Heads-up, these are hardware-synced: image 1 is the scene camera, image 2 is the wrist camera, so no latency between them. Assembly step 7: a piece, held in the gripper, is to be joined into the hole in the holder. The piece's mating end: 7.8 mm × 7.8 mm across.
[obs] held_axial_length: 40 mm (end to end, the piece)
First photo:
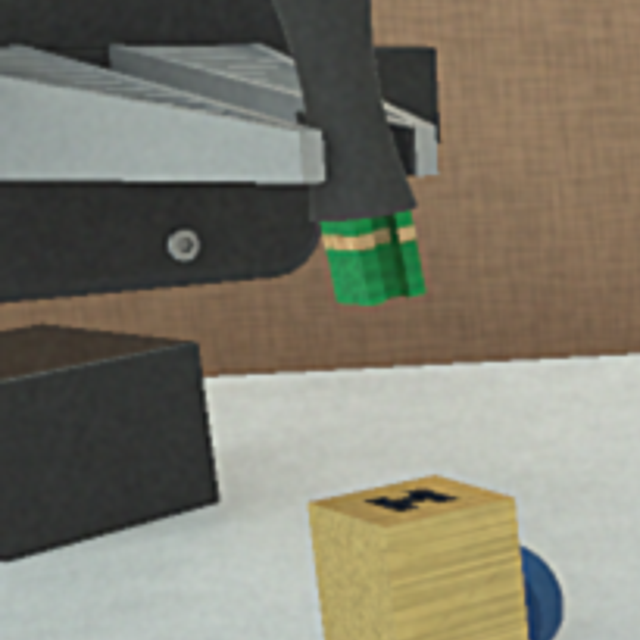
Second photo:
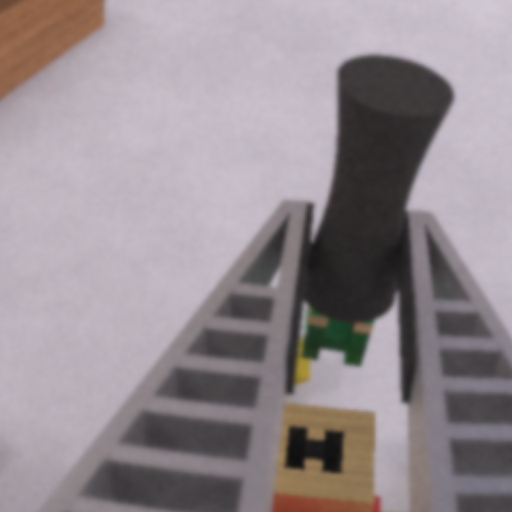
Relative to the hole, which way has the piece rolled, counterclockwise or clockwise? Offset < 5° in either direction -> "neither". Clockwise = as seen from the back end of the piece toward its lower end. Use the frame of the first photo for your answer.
neither
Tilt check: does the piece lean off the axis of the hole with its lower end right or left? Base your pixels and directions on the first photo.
Right
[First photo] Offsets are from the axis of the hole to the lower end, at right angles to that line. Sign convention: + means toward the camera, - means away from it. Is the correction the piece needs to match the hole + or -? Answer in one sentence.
The correction is +.
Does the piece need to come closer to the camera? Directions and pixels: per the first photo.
Yes.
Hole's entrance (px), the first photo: [411, 499]
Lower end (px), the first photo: [381, 298]
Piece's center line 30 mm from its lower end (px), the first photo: [332, 46]
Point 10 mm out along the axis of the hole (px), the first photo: [402, 421]
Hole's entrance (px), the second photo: [314, 449]
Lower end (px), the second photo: [332, 342]
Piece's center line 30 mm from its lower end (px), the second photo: [377, 158]
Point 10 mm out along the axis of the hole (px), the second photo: [321, 407]
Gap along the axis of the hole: 25.2 mm
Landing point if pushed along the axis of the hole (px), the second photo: [315, 457]
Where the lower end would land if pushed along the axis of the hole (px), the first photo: [403, 498]
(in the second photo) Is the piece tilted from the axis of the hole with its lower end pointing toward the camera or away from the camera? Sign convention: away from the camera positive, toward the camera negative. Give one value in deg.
3
